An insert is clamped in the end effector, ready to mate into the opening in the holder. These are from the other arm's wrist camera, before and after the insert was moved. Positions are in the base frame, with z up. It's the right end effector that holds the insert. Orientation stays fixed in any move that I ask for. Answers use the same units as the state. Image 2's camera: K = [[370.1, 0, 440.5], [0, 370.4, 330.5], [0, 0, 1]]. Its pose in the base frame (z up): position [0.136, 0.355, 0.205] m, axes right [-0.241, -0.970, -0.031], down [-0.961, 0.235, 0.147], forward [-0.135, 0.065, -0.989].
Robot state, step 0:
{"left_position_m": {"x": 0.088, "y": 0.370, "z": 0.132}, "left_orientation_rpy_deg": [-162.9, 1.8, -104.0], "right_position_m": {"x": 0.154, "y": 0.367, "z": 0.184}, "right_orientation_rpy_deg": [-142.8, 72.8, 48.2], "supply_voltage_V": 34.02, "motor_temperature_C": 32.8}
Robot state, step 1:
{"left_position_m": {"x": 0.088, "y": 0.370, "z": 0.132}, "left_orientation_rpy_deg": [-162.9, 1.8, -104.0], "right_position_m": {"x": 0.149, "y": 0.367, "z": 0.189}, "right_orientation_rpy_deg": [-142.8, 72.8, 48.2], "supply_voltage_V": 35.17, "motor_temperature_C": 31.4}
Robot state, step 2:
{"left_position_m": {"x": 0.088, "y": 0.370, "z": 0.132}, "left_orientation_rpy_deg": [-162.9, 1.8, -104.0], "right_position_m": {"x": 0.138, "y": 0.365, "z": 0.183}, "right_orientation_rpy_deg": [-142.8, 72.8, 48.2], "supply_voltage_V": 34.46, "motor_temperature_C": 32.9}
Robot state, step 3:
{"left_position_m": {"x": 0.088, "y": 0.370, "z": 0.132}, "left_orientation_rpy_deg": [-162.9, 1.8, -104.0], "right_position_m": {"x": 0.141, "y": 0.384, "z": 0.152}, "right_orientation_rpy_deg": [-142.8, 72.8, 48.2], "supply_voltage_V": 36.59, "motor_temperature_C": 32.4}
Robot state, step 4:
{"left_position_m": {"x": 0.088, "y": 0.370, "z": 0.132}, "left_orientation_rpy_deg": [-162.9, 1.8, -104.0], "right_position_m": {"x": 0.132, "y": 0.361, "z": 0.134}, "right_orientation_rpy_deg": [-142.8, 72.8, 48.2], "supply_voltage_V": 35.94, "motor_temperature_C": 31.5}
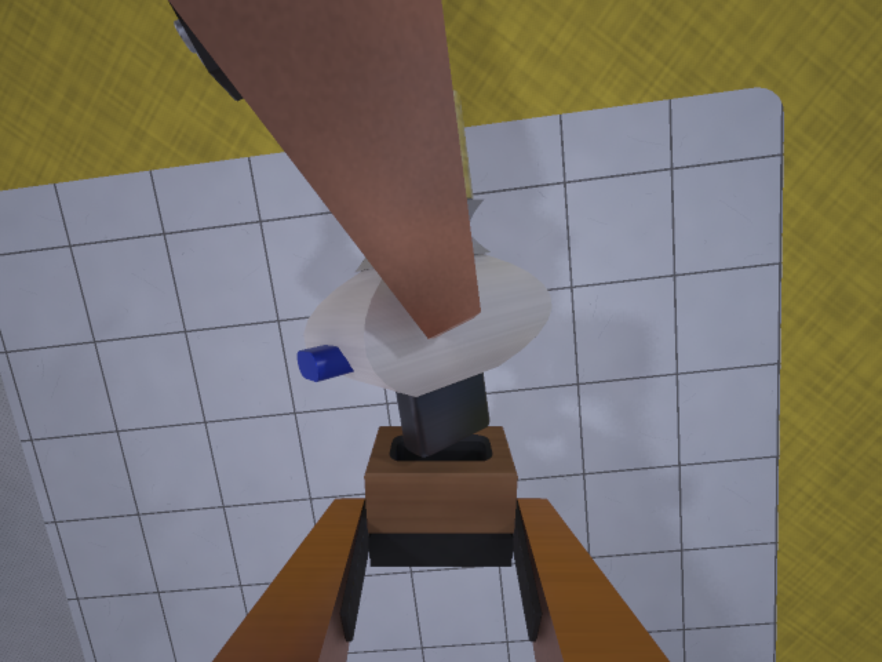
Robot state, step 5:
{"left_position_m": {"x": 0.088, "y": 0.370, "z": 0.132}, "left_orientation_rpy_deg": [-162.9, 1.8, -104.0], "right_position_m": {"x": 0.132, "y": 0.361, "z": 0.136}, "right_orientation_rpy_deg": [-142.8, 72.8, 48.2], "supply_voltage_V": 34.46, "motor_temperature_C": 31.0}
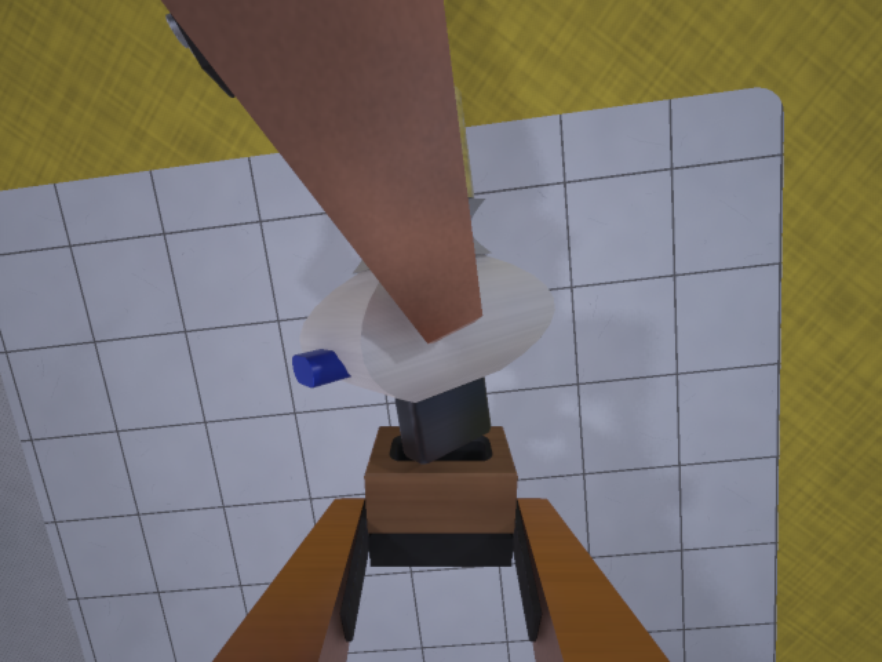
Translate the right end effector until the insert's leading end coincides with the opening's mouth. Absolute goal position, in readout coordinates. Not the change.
{"x": 0.130, "y": 0.364, "z": 0.132}
